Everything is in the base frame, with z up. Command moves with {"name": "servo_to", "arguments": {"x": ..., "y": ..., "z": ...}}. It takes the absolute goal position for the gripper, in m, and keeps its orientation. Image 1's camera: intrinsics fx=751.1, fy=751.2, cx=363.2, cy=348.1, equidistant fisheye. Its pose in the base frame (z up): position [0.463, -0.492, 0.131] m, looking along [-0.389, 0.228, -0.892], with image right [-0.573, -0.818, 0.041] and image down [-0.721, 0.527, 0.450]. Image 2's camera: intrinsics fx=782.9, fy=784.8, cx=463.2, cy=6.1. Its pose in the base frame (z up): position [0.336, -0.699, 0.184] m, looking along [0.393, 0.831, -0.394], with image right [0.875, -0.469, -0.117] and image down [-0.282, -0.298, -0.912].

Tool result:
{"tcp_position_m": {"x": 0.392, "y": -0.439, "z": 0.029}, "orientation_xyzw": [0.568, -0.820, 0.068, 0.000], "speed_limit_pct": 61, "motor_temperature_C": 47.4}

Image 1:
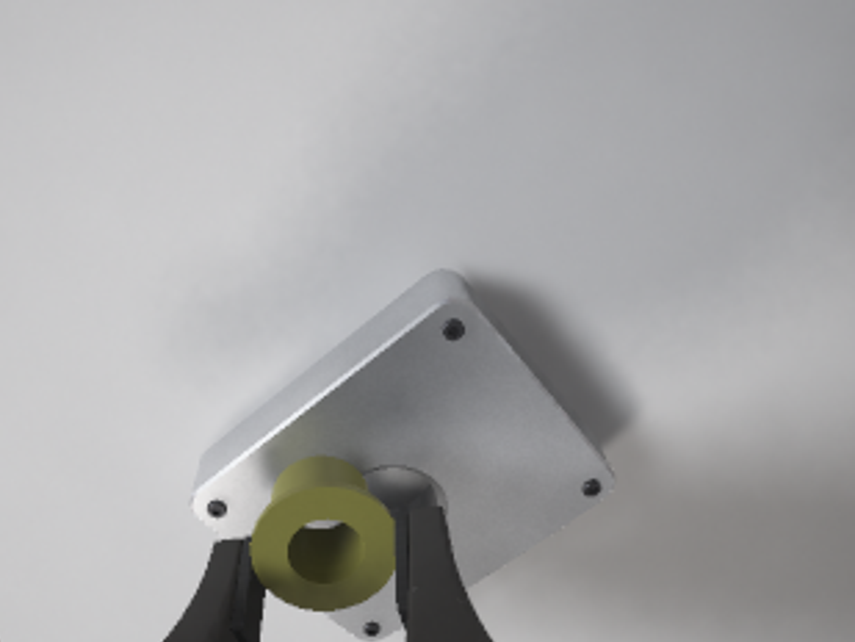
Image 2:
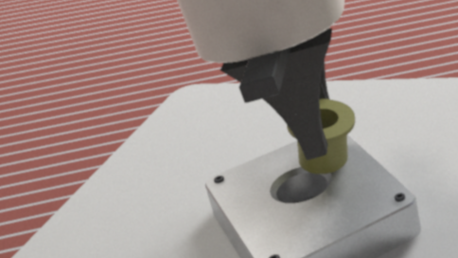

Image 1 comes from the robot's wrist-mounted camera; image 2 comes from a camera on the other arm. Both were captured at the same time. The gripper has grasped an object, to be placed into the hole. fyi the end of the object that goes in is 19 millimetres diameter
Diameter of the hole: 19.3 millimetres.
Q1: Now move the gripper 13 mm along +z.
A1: {"name": "servo_to", "arguments": {"x": 0.392, "y": -0.439, "z": 0.042}}
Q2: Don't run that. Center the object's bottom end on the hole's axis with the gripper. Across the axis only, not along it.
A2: {"name": "servo_to", "arguments": {"x": 0.380, "y": -0.447, "z": 0.029}}
